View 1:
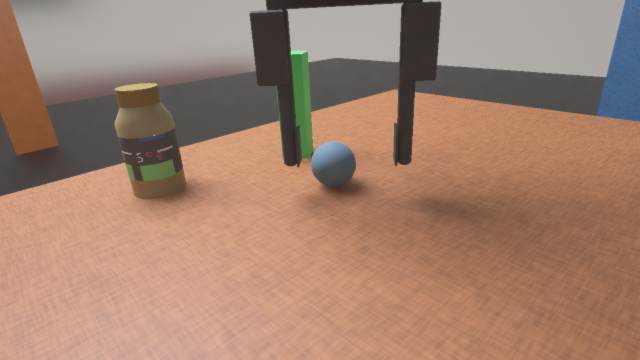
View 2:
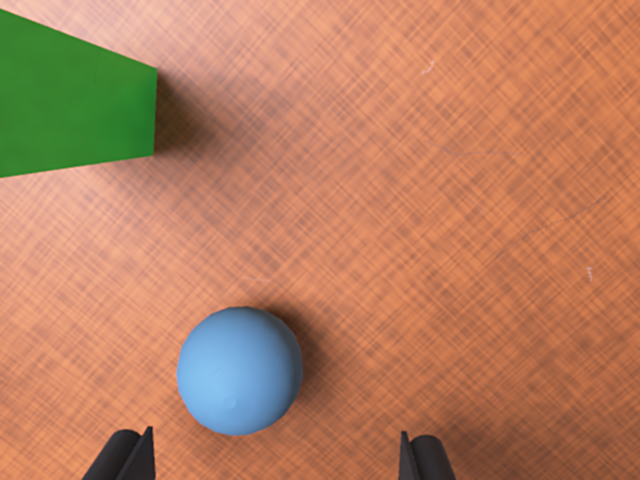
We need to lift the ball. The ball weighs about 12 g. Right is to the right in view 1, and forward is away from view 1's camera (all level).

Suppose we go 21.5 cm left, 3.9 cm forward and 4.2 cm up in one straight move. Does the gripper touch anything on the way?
Yes.
